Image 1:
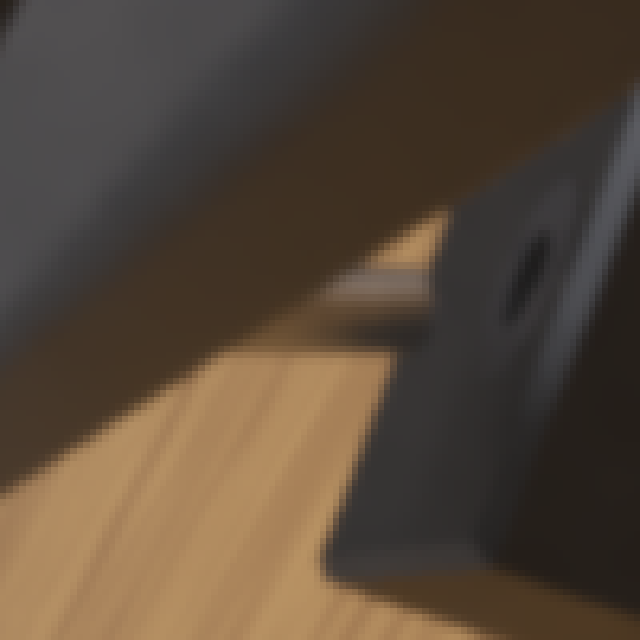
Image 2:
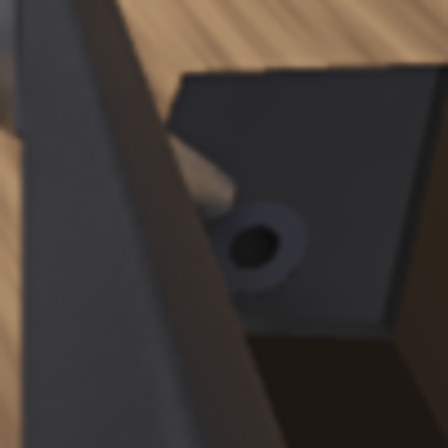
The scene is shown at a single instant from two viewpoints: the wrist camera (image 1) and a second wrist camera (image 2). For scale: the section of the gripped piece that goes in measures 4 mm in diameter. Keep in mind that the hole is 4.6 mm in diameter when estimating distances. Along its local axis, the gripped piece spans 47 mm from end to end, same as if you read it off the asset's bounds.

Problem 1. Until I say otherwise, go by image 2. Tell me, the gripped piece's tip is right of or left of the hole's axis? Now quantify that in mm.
Left, 0.4 mm
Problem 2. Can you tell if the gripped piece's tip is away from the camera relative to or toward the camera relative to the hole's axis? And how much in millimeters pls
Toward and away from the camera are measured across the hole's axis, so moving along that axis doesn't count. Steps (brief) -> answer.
Image 2: tip at [222, 200], hole at [254, 247]
Image 1: tip at [425, 309], hole at [528, 278]
Let g be the gap along the axis, d the offset away from image 2's camera, and s the offset to the right in image 2
s ≈ -0.4 mm
In image 2 it looks 4.5 mm out along the axis: 0.7 g + 0.71 d = 4.5
In image 1 it looks 3.5 mm out along the axis: 0.97 g + 0.15 d + 0.18 s = 3.5
Solving: g = 3.2 mm, d = 3.2 mm
Answer: Away, 3.2 mm
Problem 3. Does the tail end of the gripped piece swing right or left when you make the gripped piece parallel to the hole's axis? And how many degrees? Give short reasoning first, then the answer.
Tip at [222, 200]
20 mm back along its center line: [50, 81]
If it were straight, that would be at [129, 36]
The difference has a component of 91.7 px left
At about 12.34 px/mm, that's 91.7 / 12.34 = 7.4 mm
Its tail end leans asin(7.4 / 20) = 22° that way, so its tip points right
Answer: Right, 22 deg
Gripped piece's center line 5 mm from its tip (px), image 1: [316, 311]
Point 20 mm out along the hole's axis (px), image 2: [162, 84]
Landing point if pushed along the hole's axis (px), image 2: [236, 225]
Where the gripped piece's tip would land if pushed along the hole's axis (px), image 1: [494, 332]
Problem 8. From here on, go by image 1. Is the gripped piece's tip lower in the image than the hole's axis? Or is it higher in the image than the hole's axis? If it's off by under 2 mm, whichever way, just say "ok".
Lower
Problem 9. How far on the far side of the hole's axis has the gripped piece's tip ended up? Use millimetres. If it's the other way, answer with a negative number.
1.8
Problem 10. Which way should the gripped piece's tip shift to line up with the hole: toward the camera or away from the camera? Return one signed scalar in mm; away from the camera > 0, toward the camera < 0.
-1.8
